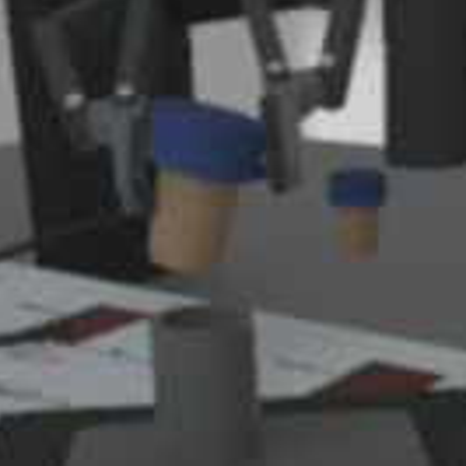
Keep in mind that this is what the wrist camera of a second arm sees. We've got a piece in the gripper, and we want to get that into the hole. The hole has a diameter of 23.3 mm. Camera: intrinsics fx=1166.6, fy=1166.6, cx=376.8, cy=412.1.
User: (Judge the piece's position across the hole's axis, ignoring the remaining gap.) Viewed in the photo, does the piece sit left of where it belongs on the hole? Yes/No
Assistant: Yes

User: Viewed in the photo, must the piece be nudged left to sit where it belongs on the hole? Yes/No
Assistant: No

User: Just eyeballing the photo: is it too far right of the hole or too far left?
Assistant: It's too far left.

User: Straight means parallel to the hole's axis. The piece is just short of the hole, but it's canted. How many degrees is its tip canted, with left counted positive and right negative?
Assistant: +14°

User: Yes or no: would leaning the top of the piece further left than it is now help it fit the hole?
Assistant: yes
